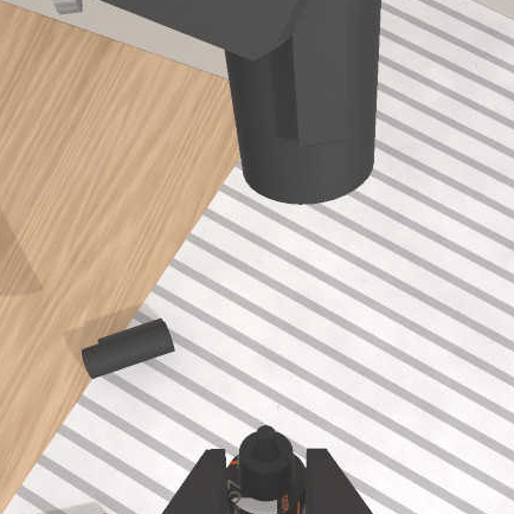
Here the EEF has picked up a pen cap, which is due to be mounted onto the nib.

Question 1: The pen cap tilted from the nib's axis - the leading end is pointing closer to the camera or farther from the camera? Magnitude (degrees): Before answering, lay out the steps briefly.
Leading end at [307, 164]
10 mm back along its center line: [303, 95]
If it were straight, that would be at [310, 89]
The difference has a component of 4.5 px closer to the camera
At about 2.83 px/mm, that's 4.5 / 2.83 = 1.6 mm
Its tail end leans asin(1.6 / 10) = 9° that way, so its leading end points farther from the camera
So: Farther, 9°
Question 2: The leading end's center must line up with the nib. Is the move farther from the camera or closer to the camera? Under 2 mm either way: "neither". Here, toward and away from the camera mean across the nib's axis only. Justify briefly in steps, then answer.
Leading end at [307, 164], nib at [265, 432]
Gap along the axis ≈ 64.9 mm
Pushed straight on, it lands at [295, 459]
Its miss has a component of 26.7 px closer to the camera
Scale that way ≈ 3.77 px/mm
Offset = 26.7 / 3.77 = 7.1 mm
So: Farther
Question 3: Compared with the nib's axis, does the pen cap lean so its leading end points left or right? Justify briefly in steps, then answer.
Leading end at [307, 164]
10 mm back along its center line: [303, 95]
If it were straight, that would be at [310, 89]
The difference has a component of 7.1 px left
At about 8.08 px/mm, that's 7.1 / 8.08 = 0.9 mm
Its tail end leans asin(0.9 / 10) = 5° that way, so its leading end points right
So: Right
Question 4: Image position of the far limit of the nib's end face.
[266, 425]
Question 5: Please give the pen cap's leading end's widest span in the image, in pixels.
131 px
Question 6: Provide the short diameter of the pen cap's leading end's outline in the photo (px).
76 px
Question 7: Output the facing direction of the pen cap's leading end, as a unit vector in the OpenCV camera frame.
[0.10, 0.64, 0.76]
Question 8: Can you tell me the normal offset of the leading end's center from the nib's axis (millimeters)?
9.5 mm
